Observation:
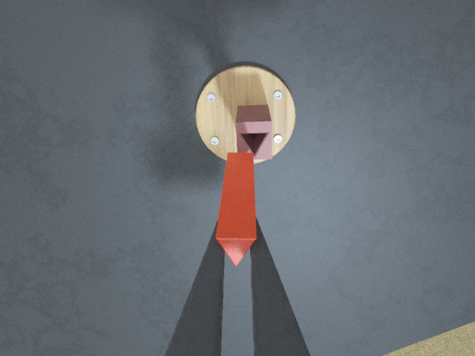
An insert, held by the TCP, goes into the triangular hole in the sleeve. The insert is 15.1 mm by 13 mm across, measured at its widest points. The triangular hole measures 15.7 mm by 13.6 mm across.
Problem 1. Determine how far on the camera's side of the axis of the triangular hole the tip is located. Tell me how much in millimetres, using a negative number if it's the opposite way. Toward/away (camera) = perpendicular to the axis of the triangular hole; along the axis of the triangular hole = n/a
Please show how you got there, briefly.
Tip at (240, 159), triangular hole at (254, 141)
Gap along the axis ≈ 5.0 mm
Pushed straight in, it lands at (240, 156)
Its miss has a component of 14.9 px away from the camera
Scale that way ≈ 1.57 px/mm
Offset = 14.9 / 1.57 = 9.5 mm
Answer: -9.5
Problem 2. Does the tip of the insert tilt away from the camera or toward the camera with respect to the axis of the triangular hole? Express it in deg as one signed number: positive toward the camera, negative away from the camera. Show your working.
If it were straight, the insert would be seen about 22° from end-on
It's seen about 22° from end-on
Its back end leans 22 - 22 = 0°
Answer: 0
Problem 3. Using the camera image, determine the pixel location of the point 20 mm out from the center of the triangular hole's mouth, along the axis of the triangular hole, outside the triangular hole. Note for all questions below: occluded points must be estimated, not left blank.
(254, 153)
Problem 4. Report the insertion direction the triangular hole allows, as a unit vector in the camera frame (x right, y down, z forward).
[0.03, -0.41, 0.91]
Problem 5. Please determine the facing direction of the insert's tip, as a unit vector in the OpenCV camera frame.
[0.03, -0.41, 0.91]
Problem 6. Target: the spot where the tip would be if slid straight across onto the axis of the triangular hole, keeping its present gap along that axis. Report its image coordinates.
(254, 143)
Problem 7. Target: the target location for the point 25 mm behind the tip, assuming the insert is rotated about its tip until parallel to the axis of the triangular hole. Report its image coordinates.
(239, 176)
